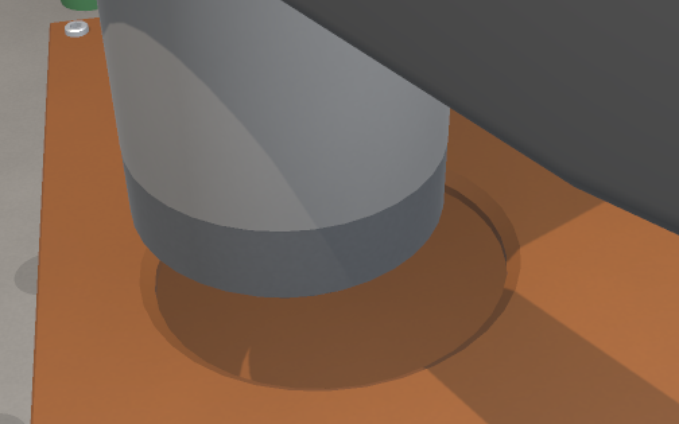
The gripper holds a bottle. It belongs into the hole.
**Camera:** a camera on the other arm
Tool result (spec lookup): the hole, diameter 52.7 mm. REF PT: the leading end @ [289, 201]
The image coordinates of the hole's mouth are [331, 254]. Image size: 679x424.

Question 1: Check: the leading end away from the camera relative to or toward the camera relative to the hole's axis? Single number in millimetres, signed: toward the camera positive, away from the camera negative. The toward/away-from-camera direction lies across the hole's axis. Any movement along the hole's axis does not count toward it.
-3
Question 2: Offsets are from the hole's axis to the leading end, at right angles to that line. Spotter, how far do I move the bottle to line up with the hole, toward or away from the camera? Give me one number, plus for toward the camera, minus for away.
+3 mm
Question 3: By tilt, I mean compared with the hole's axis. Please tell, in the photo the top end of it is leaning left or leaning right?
right
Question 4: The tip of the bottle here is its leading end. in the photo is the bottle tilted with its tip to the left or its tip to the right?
left
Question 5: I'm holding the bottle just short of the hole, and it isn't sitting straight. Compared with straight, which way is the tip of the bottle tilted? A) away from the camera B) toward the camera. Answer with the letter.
A
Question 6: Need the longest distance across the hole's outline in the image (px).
353 px
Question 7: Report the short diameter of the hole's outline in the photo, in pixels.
223 px
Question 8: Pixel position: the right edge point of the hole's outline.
[504, 237]
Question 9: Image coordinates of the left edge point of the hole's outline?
[153, 271]
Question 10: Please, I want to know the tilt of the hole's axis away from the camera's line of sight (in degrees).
51 degrees
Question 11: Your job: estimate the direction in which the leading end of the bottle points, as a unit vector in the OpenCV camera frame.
[-0.04, 0.76, 0.65]
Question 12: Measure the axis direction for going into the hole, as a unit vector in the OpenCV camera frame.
[0.02, 0.78, 0.62]
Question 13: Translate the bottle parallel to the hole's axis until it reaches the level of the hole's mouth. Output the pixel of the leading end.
[294, 245]
